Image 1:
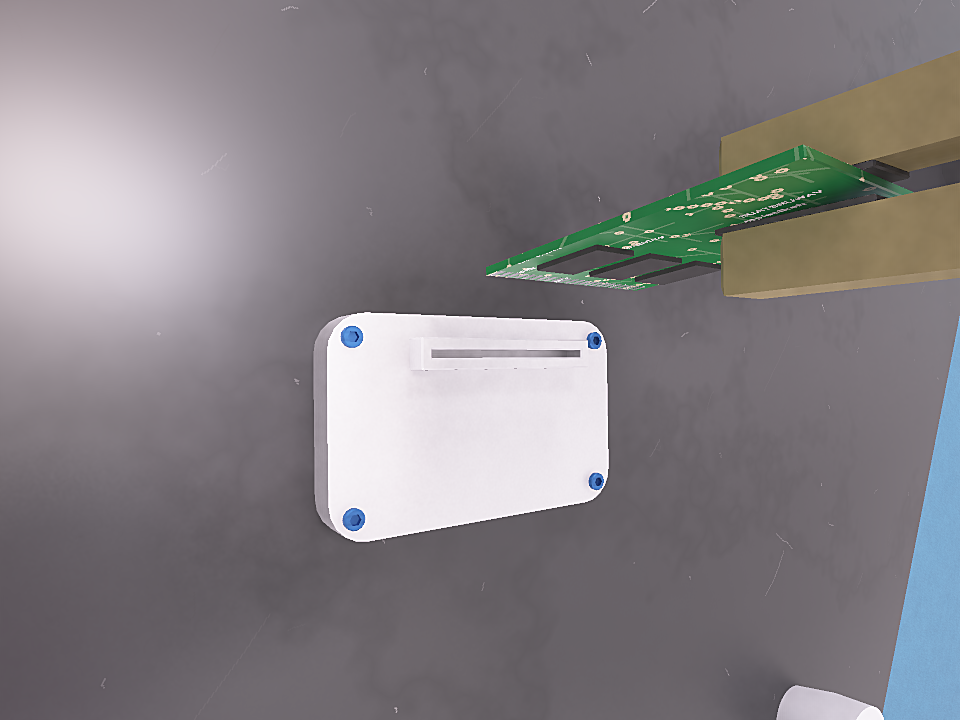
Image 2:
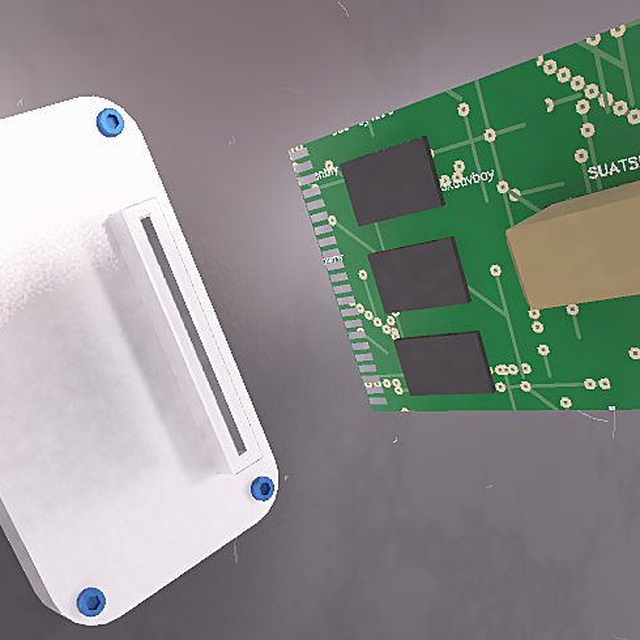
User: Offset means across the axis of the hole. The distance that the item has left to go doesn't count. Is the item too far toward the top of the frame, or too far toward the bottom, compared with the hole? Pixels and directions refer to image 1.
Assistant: Too far toward the top

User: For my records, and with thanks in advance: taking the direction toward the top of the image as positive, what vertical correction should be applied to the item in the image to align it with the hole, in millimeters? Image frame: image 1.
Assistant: -15.4 mm

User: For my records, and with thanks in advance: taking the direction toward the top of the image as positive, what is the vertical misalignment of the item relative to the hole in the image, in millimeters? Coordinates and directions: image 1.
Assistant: +15.4 mm

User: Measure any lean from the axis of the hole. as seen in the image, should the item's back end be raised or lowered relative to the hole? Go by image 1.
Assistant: it should be lowered.

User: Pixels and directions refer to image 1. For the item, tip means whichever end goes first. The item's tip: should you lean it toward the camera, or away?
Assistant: away

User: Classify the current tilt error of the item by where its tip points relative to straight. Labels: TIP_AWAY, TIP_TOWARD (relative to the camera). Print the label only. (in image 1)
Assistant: TIP_TOWARD

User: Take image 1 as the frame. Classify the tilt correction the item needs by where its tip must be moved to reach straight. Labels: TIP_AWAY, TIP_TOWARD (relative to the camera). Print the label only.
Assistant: TIP_AWAY
